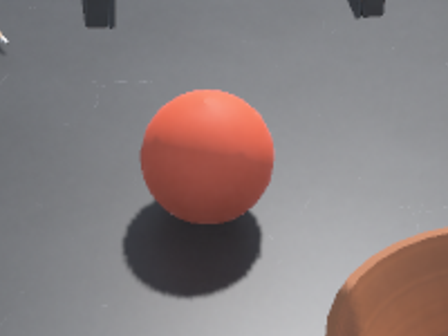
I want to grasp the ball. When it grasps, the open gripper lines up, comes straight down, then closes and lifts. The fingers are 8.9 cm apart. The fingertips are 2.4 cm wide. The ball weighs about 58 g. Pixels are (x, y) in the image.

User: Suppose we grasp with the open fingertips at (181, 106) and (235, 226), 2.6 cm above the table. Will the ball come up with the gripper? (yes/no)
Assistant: yes
